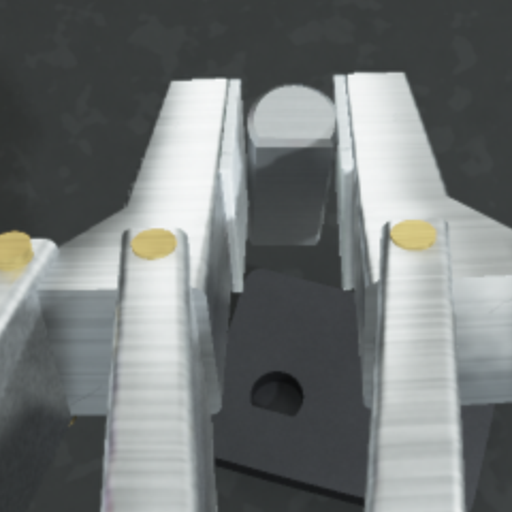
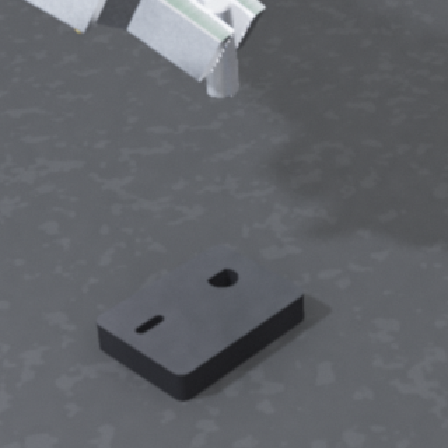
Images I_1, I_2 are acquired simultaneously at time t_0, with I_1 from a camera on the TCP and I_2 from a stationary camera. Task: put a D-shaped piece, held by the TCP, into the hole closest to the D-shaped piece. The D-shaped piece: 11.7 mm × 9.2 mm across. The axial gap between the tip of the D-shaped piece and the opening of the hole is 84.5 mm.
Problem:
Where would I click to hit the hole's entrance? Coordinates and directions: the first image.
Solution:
[276, 396]
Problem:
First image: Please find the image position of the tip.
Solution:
[283, 227]
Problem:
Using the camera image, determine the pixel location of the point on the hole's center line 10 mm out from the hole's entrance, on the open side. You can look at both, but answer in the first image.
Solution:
[276, 385]
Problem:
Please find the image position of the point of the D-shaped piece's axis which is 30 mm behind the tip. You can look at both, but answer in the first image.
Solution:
[293, 134]
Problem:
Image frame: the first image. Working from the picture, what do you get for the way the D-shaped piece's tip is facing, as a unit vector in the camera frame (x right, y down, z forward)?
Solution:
[-0.05, 0.45, 0.89]
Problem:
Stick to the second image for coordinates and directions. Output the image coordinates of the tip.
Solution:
[222, 90]
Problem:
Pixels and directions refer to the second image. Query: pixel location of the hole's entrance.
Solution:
[222, 277]
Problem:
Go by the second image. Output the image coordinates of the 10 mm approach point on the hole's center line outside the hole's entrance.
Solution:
[221, 257]
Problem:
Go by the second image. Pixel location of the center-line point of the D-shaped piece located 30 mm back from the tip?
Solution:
[215, 12]
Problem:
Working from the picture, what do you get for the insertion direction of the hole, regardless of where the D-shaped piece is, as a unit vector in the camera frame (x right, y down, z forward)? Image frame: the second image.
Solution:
[0.01, 0.81, 0.58]
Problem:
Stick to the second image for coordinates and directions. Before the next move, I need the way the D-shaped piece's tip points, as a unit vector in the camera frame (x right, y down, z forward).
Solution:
[0.04, 0.80, 0.60]
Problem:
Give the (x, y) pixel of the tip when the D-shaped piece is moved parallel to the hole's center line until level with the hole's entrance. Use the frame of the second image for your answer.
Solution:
[233, 283]
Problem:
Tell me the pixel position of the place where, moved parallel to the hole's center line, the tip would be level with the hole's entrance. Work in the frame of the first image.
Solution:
[282, 374]
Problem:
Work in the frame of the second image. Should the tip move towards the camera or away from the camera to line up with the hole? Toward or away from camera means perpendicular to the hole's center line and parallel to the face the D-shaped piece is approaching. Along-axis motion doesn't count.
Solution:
Away
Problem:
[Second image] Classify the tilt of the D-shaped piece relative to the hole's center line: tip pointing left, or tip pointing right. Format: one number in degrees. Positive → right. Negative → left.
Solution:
2
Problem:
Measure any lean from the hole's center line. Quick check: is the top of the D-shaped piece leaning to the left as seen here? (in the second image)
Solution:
Yes.
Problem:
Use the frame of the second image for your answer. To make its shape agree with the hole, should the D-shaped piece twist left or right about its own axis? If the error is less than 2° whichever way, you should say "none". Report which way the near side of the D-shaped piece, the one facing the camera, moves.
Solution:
Left
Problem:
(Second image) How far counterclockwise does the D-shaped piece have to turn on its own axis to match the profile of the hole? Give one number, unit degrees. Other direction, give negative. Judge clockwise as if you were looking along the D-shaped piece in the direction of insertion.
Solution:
-17
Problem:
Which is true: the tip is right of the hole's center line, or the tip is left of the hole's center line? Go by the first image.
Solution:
Right
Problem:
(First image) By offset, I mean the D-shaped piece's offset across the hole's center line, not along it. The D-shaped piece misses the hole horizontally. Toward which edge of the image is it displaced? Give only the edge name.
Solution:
right
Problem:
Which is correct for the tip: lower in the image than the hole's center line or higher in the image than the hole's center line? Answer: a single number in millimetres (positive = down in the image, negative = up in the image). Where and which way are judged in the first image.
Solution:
-5.4
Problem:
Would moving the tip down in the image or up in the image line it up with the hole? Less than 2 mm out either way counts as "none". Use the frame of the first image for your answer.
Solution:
Down
